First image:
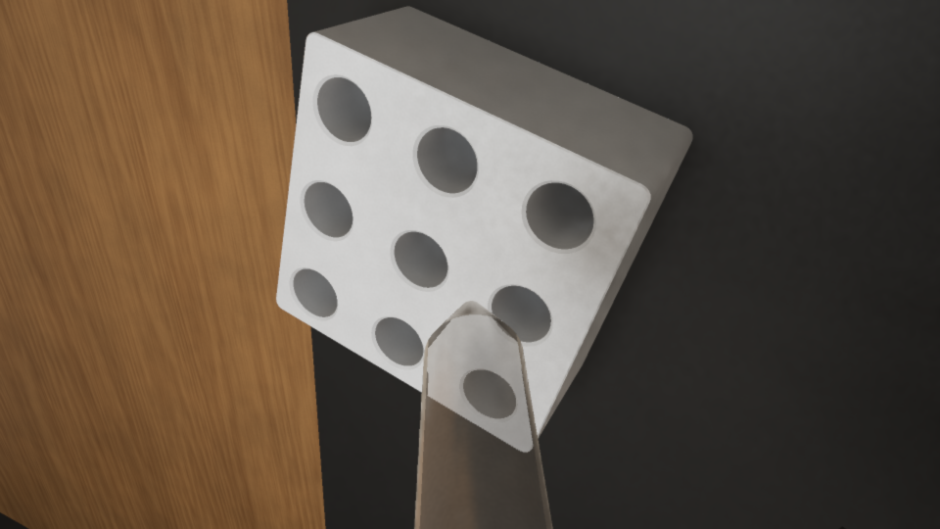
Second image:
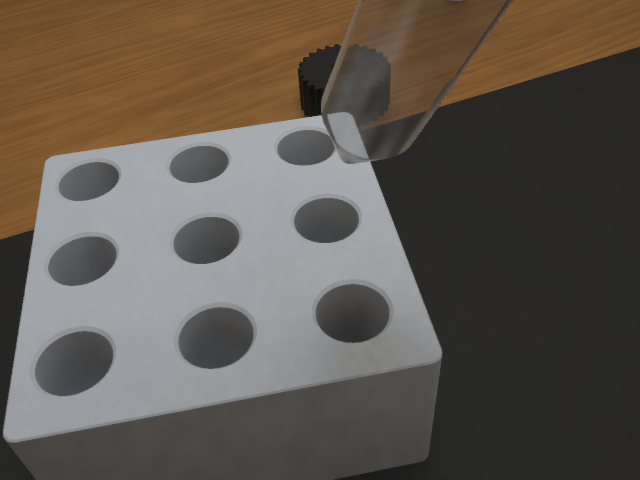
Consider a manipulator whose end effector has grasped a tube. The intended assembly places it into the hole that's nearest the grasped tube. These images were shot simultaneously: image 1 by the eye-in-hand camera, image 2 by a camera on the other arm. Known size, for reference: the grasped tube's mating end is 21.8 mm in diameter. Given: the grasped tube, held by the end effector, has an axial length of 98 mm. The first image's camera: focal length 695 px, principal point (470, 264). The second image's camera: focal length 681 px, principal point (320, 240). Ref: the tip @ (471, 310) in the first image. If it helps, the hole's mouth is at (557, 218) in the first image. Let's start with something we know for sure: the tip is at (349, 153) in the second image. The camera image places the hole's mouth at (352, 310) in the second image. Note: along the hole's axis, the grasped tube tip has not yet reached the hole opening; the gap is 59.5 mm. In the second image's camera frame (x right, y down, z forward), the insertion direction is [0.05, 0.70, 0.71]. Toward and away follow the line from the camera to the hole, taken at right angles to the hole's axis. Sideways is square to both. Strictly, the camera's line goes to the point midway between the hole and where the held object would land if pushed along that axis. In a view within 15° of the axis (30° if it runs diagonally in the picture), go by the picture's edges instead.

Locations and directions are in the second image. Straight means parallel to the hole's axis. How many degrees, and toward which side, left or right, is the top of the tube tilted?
14.1 degrees, right
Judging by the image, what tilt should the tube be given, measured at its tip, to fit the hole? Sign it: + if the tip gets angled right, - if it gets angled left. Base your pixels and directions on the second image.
14.1°
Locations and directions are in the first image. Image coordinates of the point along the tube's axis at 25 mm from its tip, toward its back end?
(474, 372)
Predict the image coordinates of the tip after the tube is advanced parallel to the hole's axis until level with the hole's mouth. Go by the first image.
(558, 217)
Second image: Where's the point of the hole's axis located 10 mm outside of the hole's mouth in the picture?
(351, 288)
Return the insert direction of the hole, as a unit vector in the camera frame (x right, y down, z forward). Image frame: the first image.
[0.45, -0.43, 0.78]
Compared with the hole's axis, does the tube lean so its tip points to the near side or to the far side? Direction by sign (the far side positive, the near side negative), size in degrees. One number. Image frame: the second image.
25.1
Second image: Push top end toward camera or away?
away
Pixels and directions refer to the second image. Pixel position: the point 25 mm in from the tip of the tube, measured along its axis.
(378, 99)
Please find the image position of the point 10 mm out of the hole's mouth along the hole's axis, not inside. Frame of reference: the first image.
(546, 230)
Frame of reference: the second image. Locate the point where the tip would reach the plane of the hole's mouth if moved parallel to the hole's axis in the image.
(353, 309)
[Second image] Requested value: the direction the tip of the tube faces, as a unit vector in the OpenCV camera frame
[-0.19, 0.32, 0.93]
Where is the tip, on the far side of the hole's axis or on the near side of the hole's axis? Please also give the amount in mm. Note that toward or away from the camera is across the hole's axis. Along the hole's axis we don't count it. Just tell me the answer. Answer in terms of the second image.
0.1 mm to the far side
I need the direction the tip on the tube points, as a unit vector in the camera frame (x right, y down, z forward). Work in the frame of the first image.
[-0.03, -0.46, 0.89]
